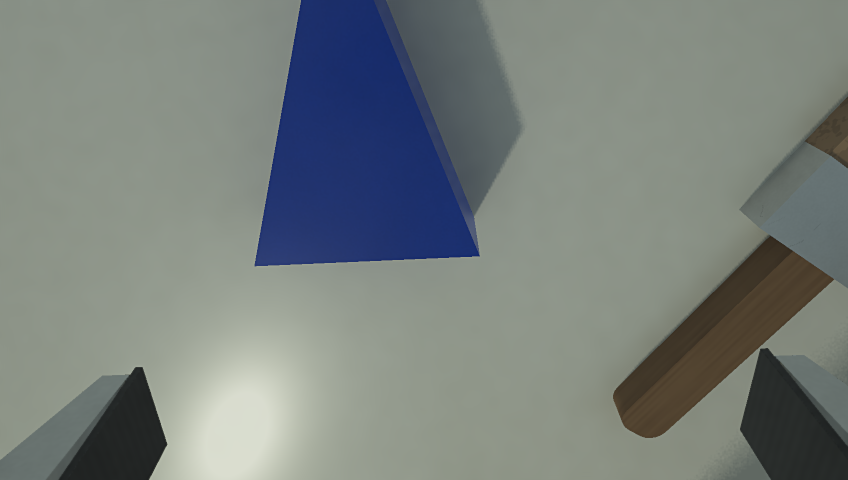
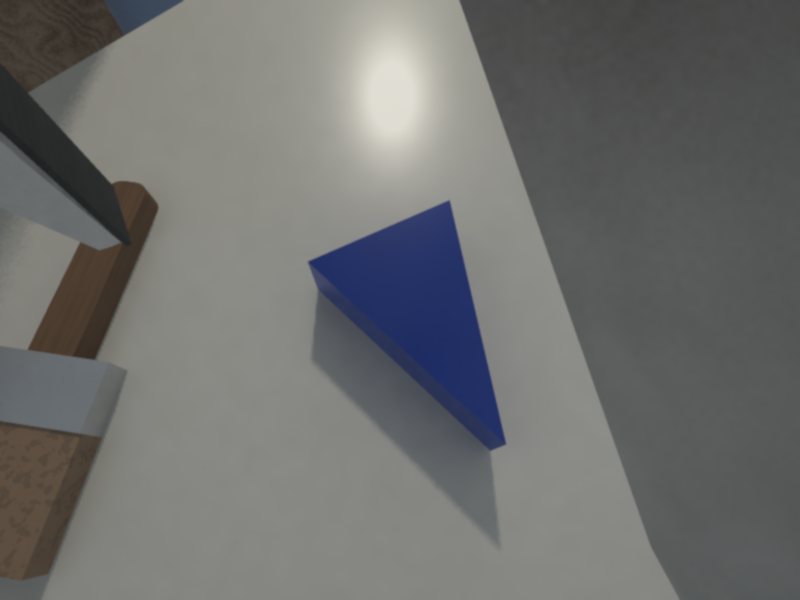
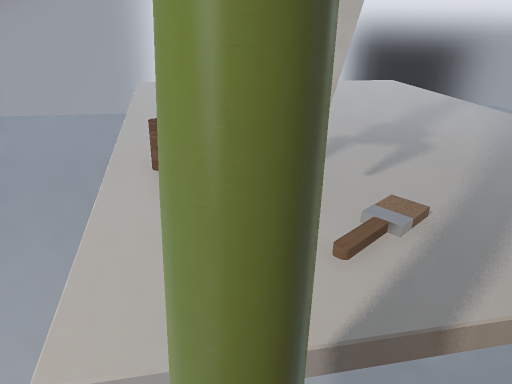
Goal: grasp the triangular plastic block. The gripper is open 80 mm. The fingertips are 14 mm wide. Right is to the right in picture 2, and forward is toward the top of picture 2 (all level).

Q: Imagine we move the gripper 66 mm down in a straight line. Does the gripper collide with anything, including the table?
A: No.
